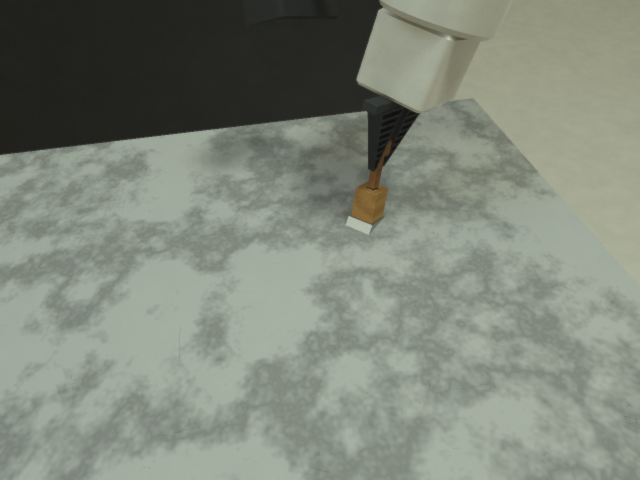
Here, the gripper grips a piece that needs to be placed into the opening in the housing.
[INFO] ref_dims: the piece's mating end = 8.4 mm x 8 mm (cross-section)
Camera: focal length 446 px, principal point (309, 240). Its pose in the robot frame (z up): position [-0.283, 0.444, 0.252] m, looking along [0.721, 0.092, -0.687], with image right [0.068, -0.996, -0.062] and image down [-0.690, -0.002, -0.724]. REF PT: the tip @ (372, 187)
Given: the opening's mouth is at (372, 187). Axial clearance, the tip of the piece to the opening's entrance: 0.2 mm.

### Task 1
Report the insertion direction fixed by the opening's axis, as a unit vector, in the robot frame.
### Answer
[-0.23, 0.14, -0.96]
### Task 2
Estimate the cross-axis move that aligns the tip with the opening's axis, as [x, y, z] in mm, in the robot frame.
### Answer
[-0.2, 0.0, 0.1]
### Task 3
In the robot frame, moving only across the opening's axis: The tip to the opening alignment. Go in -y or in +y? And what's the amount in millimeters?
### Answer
0.0 mm
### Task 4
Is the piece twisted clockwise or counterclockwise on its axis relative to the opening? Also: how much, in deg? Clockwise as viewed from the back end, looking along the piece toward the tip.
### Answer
Hard to tell from this view: probably between 18.0 deg clockwise and 24.0 deg counterclockwise. I'd look again from closer, or from another side.
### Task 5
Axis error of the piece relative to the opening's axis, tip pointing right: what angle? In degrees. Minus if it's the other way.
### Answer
-0.4
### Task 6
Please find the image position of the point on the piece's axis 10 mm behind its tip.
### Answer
(374, 174)
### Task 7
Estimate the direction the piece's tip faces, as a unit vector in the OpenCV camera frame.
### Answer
[-0.11, 0.85, 0.51]
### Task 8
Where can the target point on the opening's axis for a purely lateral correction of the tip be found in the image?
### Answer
(372, 187)
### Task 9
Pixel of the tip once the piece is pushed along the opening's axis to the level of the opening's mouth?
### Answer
(372, 187)
